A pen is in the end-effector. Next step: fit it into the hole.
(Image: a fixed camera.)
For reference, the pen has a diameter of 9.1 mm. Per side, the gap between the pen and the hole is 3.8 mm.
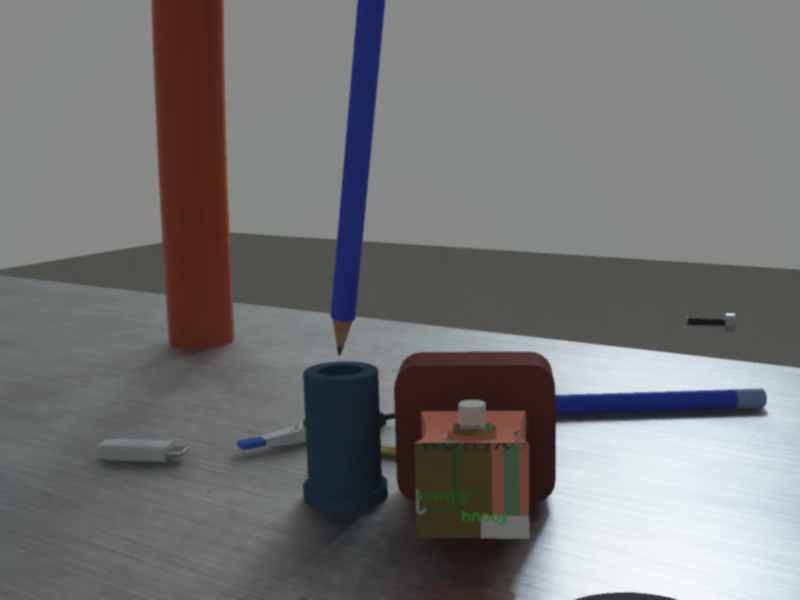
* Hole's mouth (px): (340, 370)
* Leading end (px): (339, 355)
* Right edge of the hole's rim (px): (363, 369)
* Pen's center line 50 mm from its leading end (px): (351, 224)
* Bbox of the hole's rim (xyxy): [318, 364, 363, 376]
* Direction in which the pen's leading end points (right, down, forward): [-0.10, 0.94, 0.34]
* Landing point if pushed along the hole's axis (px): (339, 369)
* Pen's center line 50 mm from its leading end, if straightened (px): (333, 220)
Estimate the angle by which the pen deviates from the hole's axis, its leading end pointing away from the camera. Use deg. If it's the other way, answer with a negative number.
9
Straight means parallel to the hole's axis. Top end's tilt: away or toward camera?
toward
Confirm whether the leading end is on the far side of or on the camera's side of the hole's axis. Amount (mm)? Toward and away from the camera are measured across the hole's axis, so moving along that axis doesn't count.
Far side, 1.4 mm
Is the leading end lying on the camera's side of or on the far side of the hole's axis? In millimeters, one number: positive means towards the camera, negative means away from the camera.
-1.4
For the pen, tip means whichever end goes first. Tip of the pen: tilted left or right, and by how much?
Left by 7°
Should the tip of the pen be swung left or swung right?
It should be swung right.
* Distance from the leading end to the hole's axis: 1.4 mm
